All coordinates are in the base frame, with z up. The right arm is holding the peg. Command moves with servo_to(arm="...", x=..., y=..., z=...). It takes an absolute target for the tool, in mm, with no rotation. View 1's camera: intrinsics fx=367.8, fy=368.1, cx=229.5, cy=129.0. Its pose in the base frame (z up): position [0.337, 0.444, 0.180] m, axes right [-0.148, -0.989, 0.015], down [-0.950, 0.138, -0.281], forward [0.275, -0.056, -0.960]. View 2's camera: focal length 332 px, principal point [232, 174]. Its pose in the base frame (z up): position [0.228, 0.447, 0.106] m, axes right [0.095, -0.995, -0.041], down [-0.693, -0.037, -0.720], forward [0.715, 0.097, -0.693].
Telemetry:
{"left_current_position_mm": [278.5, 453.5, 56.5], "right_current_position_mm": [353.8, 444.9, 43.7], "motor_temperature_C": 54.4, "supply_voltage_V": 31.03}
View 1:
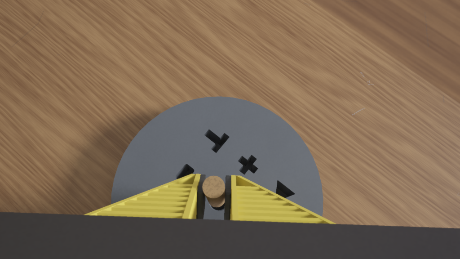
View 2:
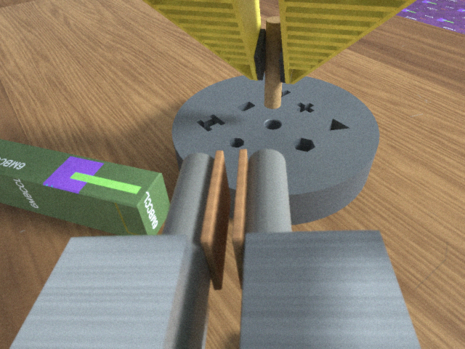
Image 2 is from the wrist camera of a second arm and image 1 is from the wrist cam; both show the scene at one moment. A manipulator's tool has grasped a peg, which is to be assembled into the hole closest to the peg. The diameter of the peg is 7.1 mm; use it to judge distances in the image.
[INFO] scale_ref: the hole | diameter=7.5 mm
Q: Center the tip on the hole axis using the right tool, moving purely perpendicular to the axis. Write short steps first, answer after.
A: Now at [353.8, 444.9, 43.7]
Move by [-0.4, -0.6, 0.0]
x: 353.8 - 0.4 = 353.4
y: 444.9 - 0.6 = 444.3
z: 43.7 + 0.0 = 43.7
Answer: servo_to(arm="right", x=353.4, y=444.3, z=43.7)
